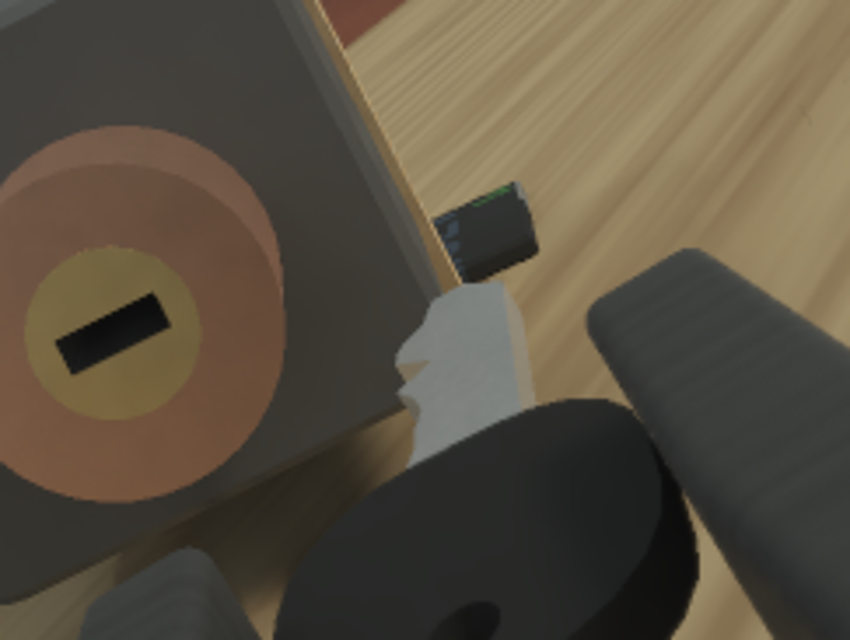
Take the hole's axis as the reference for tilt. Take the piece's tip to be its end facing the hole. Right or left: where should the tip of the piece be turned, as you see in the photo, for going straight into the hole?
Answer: left
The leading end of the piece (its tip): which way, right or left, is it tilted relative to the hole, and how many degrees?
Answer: Right, 6°
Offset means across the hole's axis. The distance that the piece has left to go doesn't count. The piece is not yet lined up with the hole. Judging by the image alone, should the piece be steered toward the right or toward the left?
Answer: Toward the left
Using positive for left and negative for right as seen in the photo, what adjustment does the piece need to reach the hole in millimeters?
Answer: +26.0 mm
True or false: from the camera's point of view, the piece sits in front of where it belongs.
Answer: True
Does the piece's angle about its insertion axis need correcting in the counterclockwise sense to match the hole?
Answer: No.
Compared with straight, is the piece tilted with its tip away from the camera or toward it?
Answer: It's tilted with its tip toward the camera.
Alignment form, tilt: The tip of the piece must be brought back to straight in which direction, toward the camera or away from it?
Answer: The tip must be brought back 5° away from the camera.
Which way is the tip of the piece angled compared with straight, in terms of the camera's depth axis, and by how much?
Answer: Toward the camera, 5°
